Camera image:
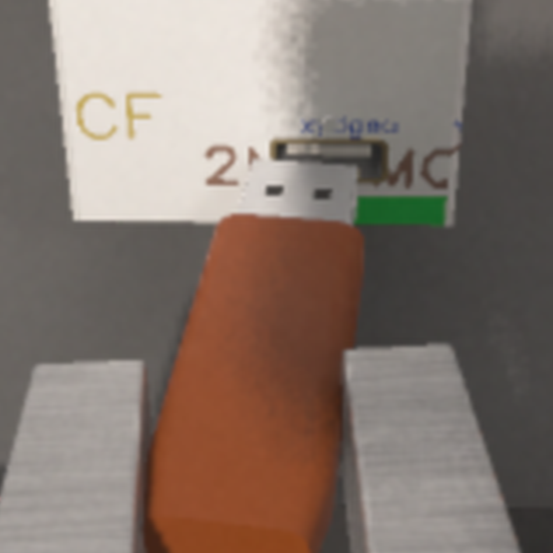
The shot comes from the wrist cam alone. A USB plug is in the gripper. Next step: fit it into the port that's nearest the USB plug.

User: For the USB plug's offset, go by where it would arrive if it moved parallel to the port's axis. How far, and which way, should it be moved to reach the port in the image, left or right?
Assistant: 2.7 mm right

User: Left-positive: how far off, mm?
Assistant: 2.7 mm

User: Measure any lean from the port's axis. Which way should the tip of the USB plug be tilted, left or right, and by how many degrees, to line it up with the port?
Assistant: Left, 7 degrees

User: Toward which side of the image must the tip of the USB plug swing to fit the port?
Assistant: Left

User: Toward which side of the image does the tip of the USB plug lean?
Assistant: Right
